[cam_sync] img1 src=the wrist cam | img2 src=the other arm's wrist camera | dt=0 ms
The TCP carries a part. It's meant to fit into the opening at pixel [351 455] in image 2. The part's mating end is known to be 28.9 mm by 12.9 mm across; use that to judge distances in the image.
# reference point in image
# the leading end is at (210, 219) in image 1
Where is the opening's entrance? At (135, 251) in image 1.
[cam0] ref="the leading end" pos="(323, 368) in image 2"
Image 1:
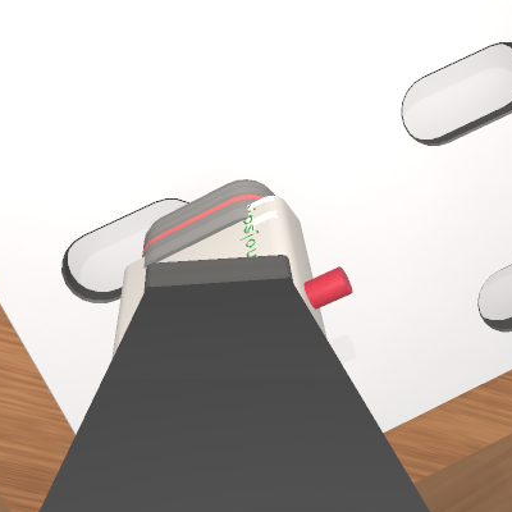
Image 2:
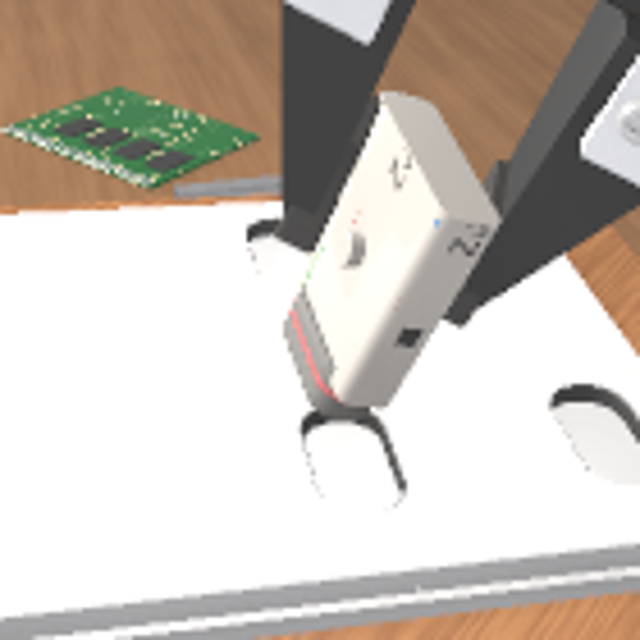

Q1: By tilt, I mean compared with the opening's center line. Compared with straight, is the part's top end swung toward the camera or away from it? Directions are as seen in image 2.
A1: The top end is swung toward the camera.
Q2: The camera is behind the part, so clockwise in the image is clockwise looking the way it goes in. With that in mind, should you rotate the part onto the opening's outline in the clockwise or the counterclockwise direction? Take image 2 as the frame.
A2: Rotate it in the clockwise direction.
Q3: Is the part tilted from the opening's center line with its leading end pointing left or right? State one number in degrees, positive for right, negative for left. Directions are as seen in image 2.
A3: -20.8
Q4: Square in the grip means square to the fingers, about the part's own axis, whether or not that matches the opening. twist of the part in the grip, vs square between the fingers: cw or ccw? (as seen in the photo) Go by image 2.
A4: ccw
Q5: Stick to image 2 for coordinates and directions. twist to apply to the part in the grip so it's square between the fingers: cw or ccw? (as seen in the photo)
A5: cw
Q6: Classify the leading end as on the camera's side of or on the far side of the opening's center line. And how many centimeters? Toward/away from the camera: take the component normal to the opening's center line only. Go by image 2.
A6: far side, 1.71 cm
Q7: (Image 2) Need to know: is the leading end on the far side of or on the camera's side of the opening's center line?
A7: far side
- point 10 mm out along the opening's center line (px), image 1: (131, 274)
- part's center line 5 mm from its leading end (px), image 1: (211, 238)
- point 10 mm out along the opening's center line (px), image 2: (354, 411)
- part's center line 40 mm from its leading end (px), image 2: (414, 199)
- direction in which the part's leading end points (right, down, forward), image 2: [-0.40, 0.65, 0.65]
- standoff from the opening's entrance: 0.72 cm
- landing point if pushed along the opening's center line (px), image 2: (322, 399)
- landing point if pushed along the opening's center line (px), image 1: (208, 206)
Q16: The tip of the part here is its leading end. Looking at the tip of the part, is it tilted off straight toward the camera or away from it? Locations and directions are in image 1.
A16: Toward
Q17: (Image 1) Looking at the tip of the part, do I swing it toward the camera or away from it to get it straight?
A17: Away
